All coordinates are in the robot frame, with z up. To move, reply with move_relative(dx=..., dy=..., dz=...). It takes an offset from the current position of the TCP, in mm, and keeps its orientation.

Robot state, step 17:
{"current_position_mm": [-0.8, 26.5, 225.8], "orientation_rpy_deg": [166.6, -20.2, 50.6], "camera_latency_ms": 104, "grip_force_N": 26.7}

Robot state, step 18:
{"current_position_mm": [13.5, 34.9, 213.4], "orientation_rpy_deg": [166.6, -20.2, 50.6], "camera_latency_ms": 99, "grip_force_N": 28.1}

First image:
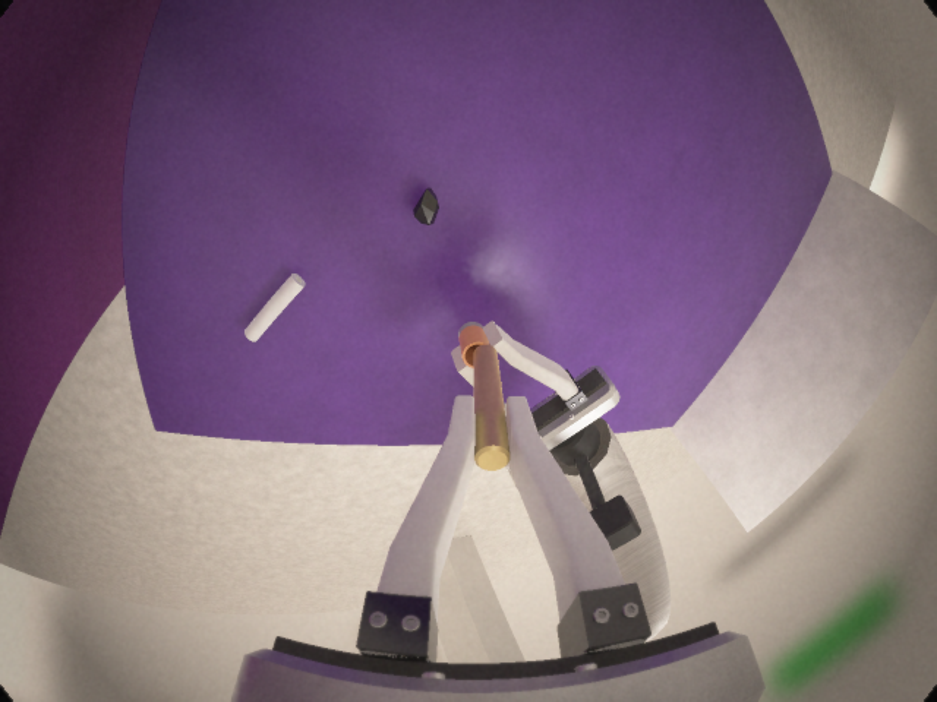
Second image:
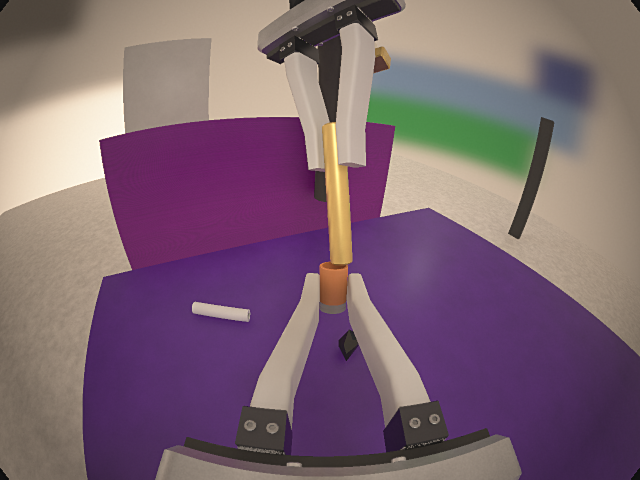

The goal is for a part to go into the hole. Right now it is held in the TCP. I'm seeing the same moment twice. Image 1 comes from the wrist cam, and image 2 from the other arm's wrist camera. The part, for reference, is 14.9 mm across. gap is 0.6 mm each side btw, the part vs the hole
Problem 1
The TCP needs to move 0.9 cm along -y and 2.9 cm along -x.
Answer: move_relative(dx=-29.0, dy=-9.0, dz=0.0)
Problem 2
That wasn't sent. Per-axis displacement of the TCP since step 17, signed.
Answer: [14.3, 8.4, -12.4]
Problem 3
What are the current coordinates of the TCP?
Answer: [13.5, 34.9, 213.4]
